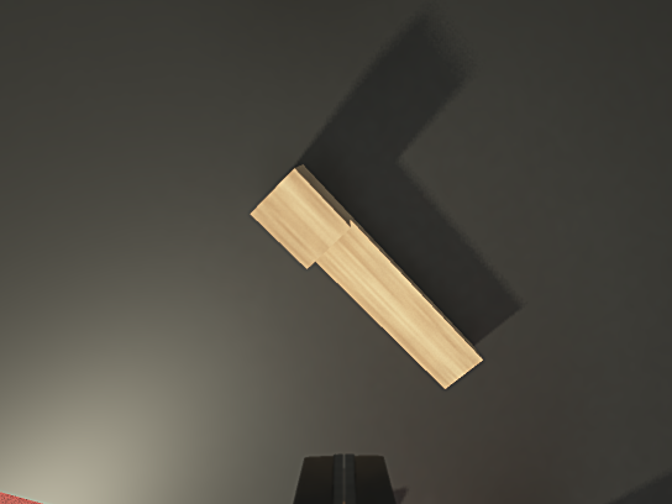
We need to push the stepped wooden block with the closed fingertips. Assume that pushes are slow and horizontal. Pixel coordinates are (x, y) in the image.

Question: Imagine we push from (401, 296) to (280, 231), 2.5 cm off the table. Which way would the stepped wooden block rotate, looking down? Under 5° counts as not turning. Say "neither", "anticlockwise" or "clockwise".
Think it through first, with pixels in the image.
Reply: In the image, it goes mostly left.
The center of mass is at (362, 269). Projected to the push's height, it's at (363, 276).
The push's line passes through the center of mass.
Pushing left, through the center of mass, slides it with almost no turn.
Answer: neither
